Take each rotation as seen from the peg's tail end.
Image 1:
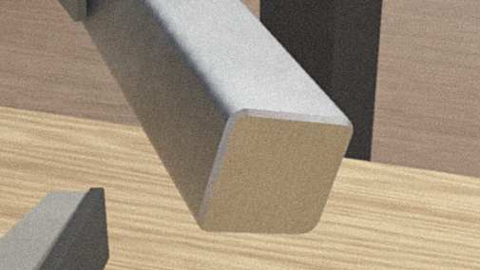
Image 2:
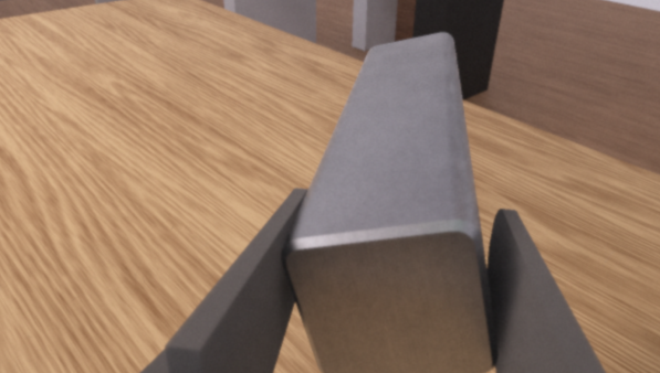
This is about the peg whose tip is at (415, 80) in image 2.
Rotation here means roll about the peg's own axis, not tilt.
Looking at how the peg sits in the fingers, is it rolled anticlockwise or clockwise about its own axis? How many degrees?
Anticlockwise, 15 degrees
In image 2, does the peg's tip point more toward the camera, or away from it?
Away
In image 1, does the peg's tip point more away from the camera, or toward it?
Toward
